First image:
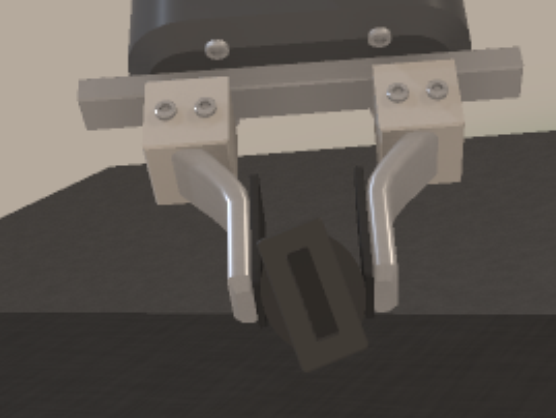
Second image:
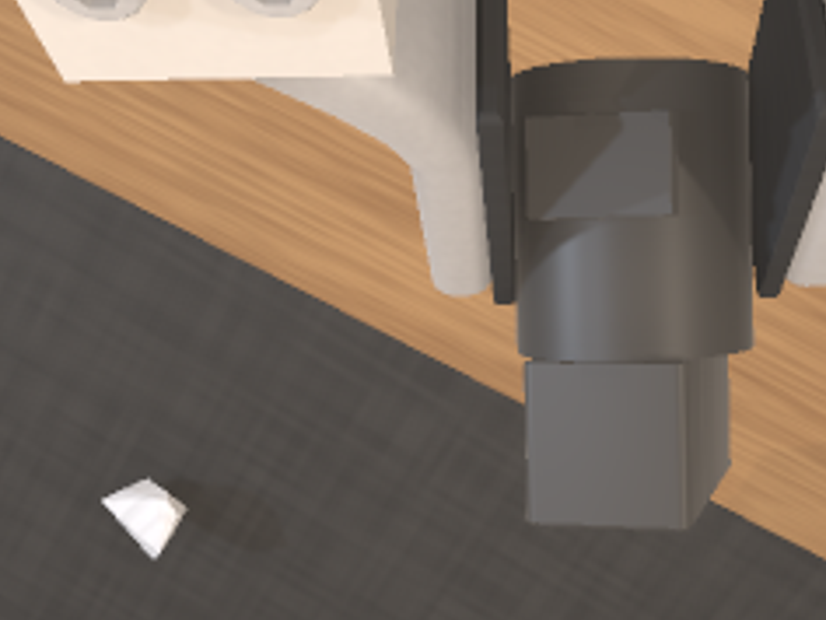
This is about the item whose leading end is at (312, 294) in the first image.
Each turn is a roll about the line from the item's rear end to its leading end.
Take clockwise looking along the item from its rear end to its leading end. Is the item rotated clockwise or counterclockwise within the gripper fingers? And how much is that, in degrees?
clockwise, 17°
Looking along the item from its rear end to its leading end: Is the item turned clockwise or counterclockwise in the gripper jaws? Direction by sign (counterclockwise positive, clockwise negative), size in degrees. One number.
-17
